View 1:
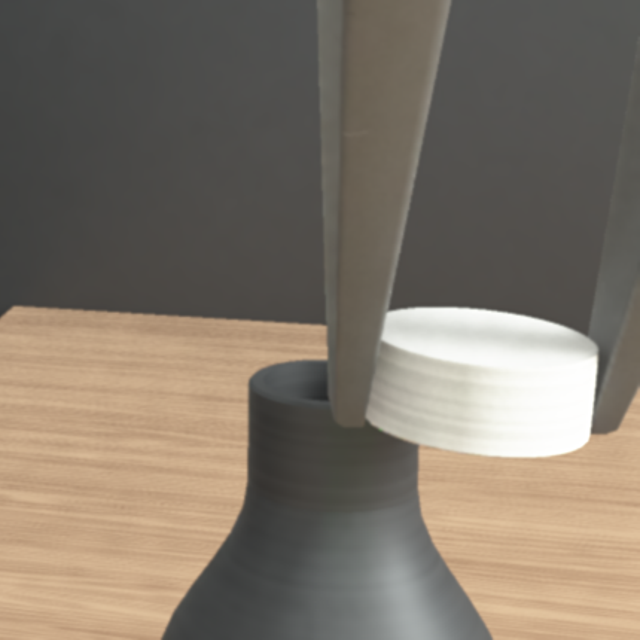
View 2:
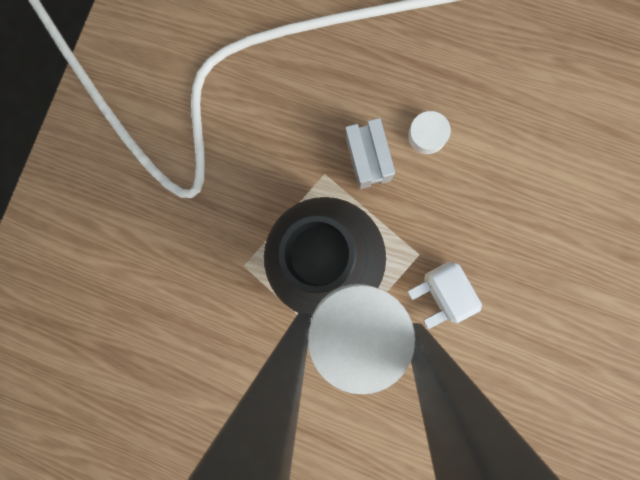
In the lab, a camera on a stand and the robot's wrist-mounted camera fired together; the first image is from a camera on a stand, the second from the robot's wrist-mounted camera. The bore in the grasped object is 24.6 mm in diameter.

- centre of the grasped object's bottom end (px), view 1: [472, 422]
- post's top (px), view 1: [333, 381]
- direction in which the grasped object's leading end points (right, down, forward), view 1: [-0.04, 0.98, 0.19]
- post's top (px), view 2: [316, 253]
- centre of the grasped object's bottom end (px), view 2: [357, 332]
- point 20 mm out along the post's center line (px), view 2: [310, 250]
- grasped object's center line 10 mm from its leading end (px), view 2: [361, 338]
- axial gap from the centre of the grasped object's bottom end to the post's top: 1.0 mm
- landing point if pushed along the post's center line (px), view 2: [357, 331]
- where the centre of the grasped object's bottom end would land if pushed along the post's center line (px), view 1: [472, 429]

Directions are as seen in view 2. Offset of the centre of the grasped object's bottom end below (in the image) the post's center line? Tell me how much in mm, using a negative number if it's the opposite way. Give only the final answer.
+22.4

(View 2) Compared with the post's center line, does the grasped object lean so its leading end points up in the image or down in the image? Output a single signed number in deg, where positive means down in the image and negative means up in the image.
-1

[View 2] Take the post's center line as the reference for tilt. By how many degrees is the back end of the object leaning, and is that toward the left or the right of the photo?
3°, toward the right.

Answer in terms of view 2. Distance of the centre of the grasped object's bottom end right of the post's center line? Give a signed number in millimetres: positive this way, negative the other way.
+11.8

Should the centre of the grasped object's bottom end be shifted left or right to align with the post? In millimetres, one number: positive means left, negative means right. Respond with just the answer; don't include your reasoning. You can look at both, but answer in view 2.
+11.8
